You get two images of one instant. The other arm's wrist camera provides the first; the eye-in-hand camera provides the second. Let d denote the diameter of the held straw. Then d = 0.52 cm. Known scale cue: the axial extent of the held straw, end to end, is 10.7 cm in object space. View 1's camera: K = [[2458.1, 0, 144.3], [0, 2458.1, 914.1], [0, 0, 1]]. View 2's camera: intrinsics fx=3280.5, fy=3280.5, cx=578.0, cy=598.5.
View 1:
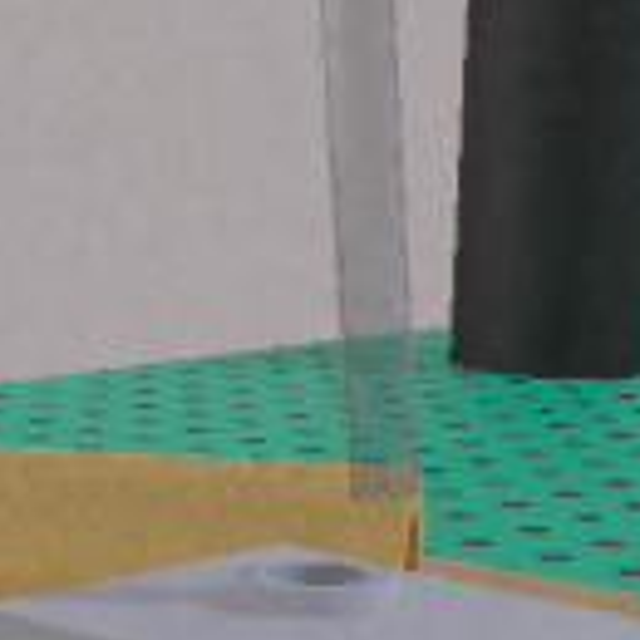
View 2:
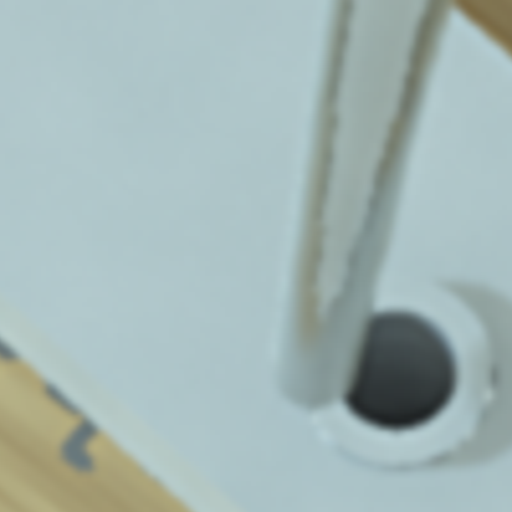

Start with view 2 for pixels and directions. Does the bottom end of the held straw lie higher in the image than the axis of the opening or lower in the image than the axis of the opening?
lower
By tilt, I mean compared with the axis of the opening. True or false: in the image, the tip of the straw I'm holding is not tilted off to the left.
False
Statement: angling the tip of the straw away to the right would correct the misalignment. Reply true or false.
true
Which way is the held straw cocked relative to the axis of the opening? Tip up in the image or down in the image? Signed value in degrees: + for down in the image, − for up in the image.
1
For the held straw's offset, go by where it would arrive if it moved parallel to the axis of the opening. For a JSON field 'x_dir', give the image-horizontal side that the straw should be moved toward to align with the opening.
right
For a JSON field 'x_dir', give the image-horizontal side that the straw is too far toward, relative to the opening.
left
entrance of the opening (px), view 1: (317, 573)
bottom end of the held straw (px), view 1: (385, 492)
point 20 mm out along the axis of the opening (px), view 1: (327, 298)
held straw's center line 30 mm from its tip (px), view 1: (360, 65)
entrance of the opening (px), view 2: (396, 370)
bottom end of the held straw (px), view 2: (313, 366)
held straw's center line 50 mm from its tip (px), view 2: (366, 110)
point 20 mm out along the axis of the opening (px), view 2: (385, 294)
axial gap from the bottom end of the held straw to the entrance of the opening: 6 mm
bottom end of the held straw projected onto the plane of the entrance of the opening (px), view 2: (318, 386)
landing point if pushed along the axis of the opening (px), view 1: (381, 572)
